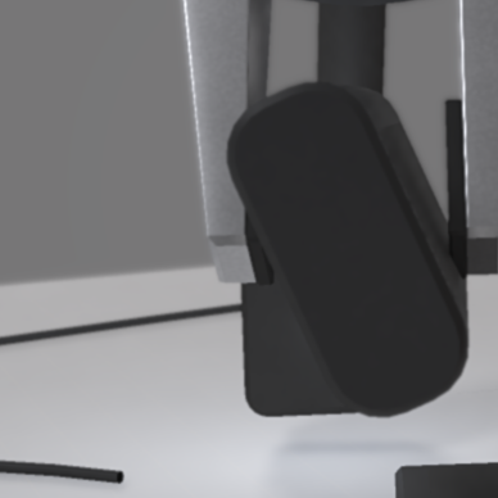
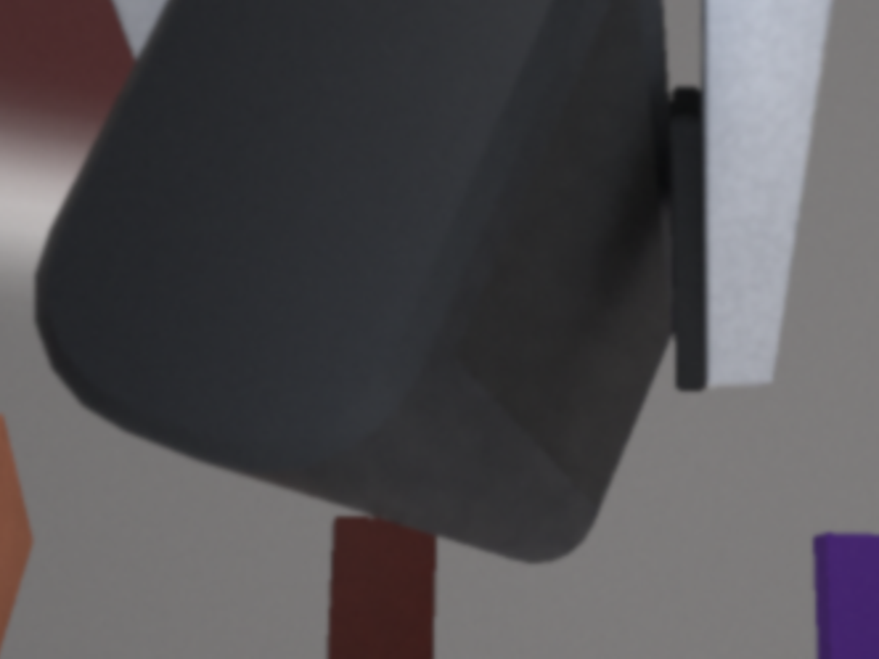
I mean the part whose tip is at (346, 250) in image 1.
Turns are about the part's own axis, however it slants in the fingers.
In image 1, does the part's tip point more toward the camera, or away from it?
toward

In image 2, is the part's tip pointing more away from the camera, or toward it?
away

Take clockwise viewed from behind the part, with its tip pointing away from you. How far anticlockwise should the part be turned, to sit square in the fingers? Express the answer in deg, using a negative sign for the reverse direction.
+23
